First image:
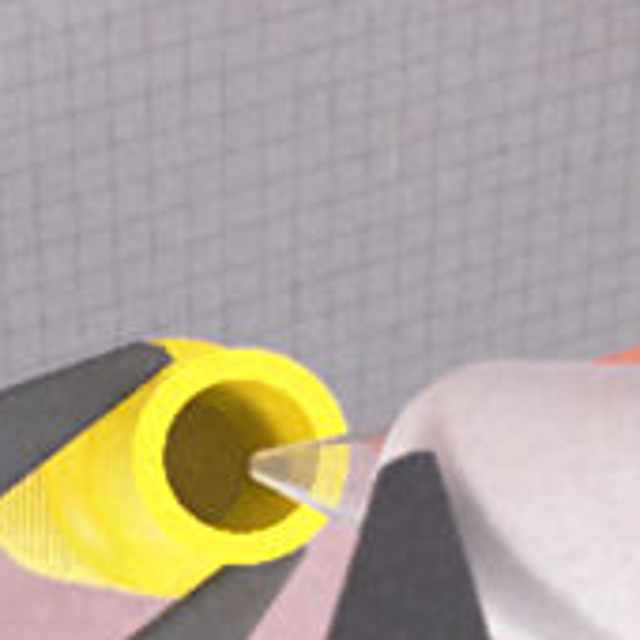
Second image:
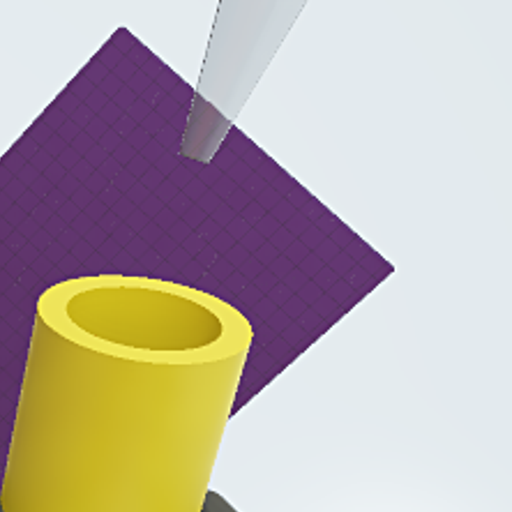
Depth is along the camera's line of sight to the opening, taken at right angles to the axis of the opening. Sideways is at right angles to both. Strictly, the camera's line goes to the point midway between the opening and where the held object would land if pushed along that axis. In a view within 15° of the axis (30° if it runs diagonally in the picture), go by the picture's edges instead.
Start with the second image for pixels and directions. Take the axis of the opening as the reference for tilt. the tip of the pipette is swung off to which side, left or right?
left

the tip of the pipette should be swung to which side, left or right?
right

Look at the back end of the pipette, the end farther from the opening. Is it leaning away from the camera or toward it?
Away

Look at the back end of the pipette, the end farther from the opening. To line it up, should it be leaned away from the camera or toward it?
Toward it

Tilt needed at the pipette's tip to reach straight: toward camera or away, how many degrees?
Away, 12.7°

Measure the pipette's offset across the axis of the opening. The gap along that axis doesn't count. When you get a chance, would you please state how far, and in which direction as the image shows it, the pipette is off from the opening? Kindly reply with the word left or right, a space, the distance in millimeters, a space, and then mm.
right 0.8 mm

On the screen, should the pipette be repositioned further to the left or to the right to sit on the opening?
It should be repositioned further to the left.

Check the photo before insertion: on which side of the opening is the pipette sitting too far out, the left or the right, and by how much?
The right, 0.8 mm

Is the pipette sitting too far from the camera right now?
No

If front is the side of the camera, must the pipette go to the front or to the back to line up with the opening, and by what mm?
To the back, 1.1 mm.

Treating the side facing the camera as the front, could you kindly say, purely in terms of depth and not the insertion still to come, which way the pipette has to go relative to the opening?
Toward the back
